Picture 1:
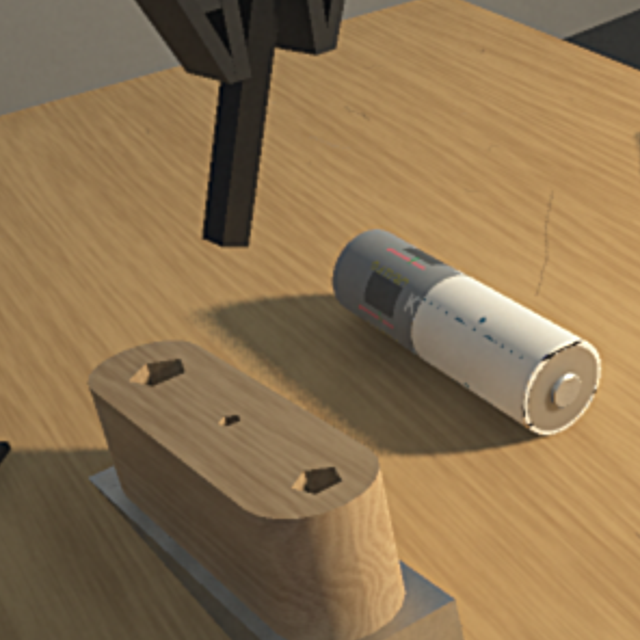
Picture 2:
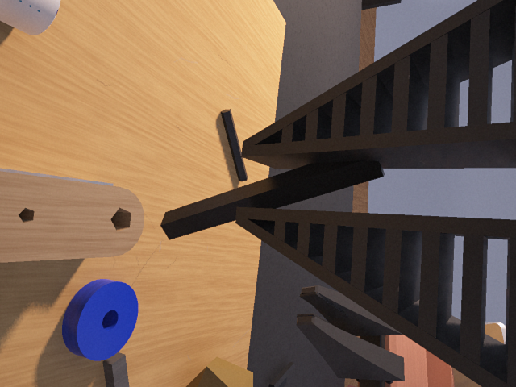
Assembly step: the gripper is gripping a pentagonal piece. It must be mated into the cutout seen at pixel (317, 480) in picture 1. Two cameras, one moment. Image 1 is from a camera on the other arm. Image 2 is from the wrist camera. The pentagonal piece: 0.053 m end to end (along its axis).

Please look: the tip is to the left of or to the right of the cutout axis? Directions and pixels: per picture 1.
left
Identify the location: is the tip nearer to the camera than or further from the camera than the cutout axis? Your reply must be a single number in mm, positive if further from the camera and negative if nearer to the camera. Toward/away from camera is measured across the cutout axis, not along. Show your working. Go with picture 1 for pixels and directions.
Picture 1: tip at [226, 240], cutout at [317, 480]
Picture 2: tip at [170, 226], cutout at [121, 219]
Let g be the gap along the axis, d the offset away from picture 1's camera, and s the offset to the right in picture 1
s ≈ -5.1 mm
In picture 1 it looks 38.2 mm out along the axis: 0.86 g + 0.51 d + 0.01 s = 38.2
In picture 2 it looks 11.7 mm out along the axis: 0.59 g - 0.75 d + 0.3 s = 11.7
Solving: g = 37.5 mm, d = 11.8 mm
So: +11.8
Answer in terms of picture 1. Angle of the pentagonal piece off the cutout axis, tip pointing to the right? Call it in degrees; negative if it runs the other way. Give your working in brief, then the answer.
Tip at [226, 240]
30 mm back along its center line: [251, 35]
If it were straight, that would be at [177, 38]
The difference has a component of 73.6 px to the right
At about 7.18 px/mm, that's 73.6 / 7.18 = 10.3 mm
Its back end leans asin(10.3 / 30) = 20° that way, so its tip points to the left
So: -20
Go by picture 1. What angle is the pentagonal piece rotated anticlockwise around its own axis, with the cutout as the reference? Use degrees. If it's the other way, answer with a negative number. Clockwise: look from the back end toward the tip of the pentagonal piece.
-1
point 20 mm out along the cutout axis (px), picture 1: [291, 367]
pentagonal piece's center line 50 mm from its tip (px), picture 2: [366, 164]
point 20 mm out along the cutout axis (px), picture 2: [162, 223]
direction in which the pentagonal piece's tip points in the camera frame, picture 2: [-0.88, 0.28, 0.39]
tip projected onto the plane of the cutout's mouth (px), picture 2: [86, 217]
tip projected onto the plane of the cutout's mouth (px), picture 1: [278, 452]
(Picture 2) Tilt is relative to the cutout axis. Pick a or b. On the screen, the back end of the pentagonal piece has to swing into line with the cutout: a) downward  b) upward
a
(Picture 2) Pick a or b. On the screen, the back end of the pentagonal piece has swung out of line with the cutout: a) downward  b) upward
b
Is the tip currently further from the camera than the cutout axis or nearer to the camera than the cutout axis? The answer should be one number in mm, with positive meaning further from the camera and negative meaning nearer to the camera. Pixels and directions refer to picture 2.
-12.7
